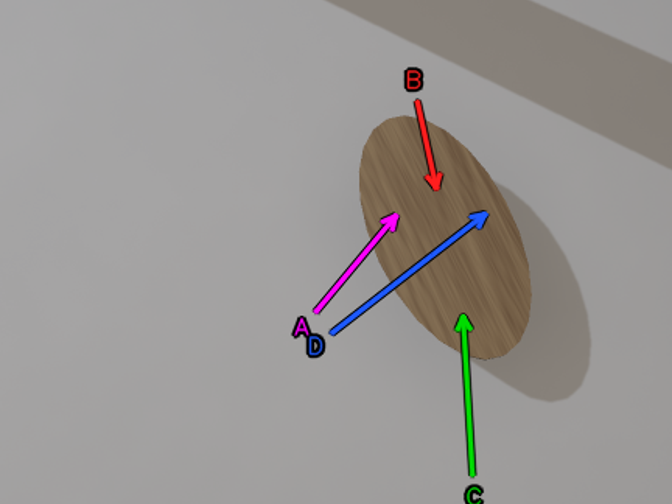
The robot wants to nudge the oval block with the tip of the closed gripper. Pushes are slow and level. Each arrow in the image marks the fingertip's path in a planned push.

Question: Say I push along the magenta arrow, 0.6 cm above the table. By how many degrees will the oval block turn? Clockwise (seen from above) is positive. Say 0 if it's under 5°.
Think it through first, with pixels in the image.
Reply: The push goes from (316, 311) to (395, 216).
In the image, it goes mostly up.
The center of mass is at (445, 239). Projected to the push's height, it's at (446, 244).
The push's line passes left of the center of mass.
Pushing up, left of the center of mass, turns it clockwise.
Answer: 20
